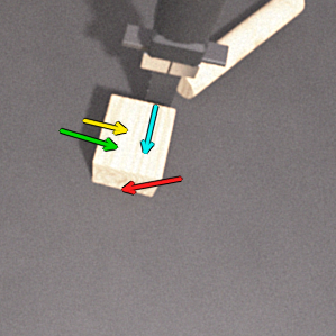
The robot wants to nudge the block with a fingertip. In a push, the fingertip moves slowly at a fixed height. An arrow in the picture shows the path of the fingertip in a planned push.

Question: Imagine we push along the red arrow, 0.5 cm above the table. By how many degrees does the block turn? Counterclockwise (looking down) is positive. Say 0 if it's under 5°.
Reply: -40
